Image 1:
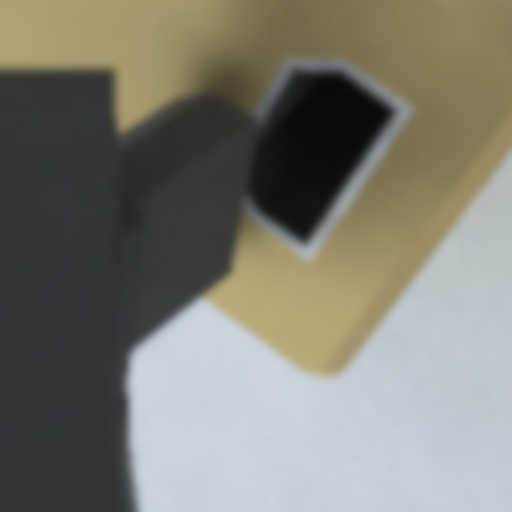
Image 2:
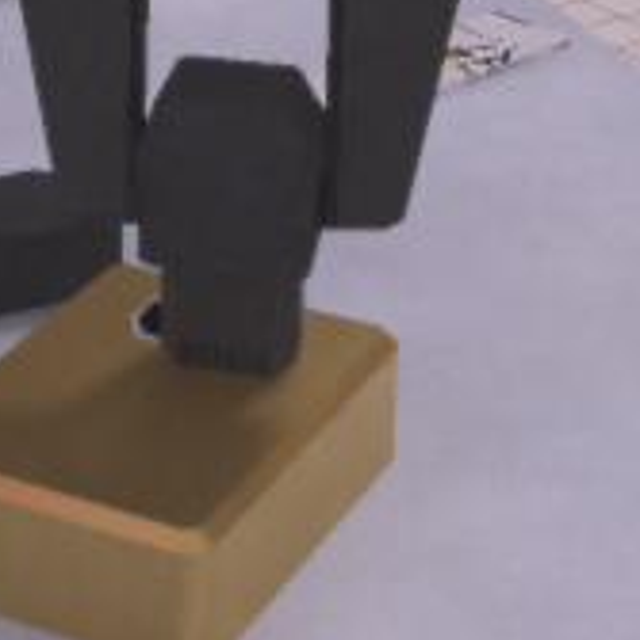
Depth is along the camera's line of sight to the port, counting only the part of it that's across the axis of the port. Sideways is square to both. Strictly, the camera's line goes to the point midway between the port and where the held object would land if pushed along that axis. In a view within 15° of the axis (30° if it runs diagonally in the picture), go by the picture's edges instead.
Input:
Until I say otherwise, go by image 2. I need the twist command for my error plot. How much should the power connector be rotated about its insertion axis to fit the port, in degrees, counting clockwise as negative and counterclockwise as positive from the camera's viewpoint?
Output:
-16.7°

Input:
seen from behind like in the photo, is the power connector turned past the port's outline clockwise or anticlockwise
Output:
anticlockwise

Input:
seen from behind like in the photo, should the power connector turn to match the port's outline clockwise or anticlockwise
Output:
clockwise

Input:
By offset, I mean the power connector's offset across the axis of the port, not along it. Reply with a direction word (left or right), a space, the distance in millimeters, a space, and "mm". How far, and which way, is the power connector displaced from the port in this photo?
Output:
right 3.2 mm

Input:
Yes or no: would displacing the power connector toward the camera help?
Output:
No

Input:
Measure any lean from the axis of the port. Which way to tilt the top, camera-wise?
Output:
Away from the camera.
